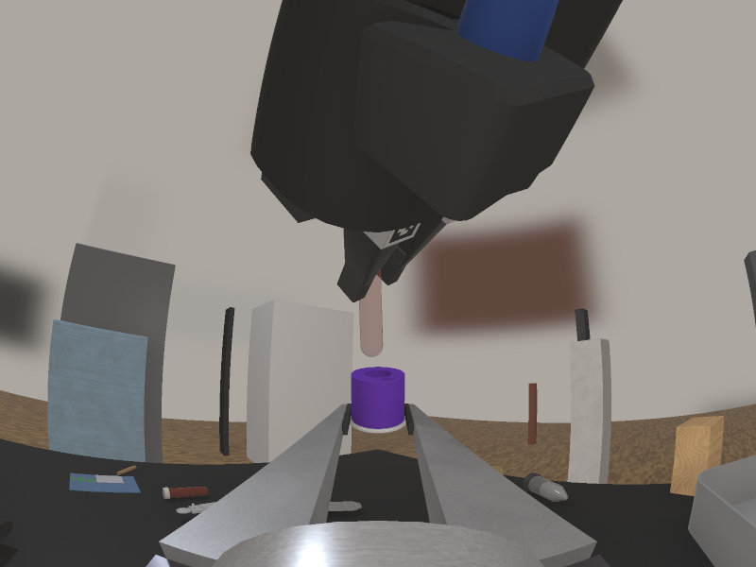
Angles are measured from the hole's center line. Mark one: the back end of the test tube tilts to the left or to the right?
left
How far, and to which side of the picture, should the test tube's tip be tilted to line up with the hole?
2° to the left
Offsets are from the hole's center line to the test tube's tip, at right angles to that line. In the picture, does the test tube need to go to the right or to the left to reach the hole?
It needs to go to the right.
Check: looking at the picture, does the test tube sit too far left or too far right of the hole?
Too far left
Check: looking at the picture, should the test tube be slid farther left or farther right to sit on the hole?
Farther right
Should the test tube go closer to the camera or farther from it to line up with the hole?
Farther
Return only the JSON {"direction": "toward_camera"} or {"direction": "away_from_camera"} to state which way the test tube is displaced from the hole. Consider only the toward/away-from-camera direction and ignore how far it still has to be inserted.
{"direction": "toward_camera"}
